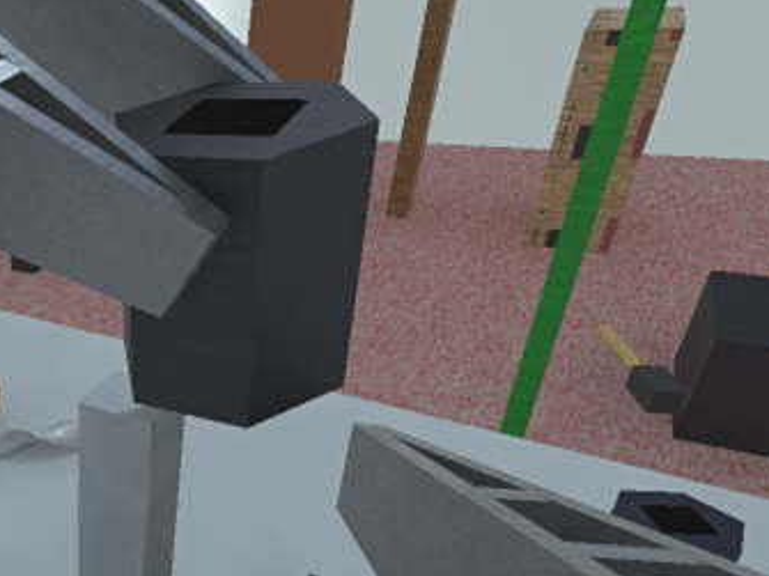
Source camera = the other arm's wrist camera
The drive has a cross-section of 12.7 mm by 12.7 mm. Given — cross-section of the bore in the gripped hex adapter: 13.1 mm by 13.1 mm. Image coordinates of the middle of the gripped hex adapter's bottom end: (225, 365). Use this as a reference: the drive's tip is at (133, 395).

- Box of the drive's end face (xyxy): [77, 369, 189, 423]

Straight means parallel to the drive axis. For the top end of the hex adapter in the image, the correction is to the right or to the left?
right

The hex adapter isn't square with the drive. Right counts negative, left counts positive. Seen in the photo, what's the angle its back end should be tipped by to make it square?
-3.6°
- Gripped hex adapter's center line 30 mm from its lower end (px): (233, 157)
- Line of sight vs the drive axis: 61.1°

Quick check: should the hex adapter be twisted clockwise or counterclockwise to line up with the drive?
clockwise

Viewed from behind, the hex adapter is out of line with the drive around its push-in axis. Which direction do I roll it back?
Clockwise

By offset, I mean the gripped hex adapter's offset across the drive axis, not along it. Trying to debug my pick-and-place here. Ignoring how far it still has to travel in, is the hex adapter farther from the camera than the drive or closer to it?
Closer

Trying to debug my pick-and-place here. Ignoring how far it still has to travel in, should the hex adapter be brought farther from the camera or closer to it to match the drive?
Farther

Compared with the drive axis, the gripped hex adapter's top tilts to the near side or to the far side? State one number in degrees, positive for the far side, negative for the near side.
-5.9

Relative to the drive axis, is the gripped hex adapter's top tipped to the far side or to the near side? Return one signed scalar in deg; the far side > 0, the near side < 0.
-5.9
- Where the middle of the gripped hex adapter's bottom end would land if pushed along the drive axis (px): (220, 418)
